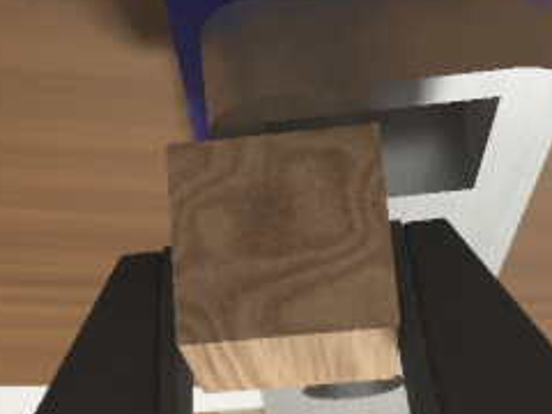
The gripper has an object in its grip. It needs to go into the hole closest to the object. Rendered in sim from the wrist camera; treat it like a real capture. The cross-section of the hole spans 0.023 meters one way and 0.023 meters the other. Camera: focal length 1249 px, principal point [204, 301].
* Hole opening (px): [376, 158]
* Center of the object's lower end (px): [278, 174]
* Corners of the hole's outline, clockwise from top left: [263, 122], [501, 96], [473, 188], [272, 210]
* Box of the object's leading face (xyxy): [165, 121, 378, 218]
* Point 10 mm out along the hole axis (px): [388, 246]
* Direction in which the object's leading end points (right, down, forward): [-0.06, -0.95, 0.30]
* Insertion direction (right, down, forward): [-0.08, -0.95, 0.31]
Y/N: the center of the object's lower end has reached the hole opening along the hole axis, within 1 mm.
Yes
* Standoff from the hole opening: 0.5 mm
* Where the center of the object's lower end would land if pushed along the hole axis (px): [277, 170]
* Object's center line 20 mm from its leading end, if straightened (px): [297, 354]
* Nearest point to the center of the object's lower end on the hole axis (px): [377, 162]
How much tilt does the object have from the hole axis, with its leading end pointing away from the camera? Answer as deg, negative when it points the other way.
-0.5
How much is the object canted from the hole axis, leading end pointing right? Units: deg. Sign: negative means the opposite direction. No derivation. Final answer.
1.4
